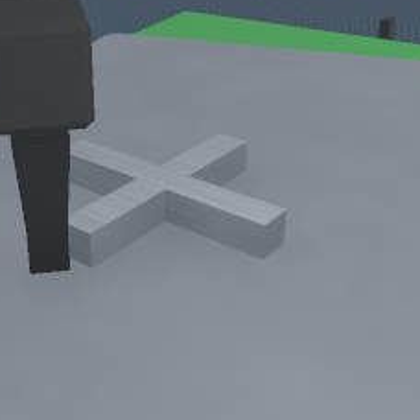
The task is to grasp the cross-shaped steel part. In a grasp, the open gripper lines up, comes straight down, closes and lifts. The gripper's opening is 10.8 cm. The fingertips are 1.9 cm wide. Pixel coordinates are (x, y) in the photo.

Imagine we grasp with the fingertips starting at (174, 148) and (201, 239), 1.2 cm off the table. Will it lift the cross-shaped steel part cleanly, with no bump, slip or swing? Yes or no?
Yes
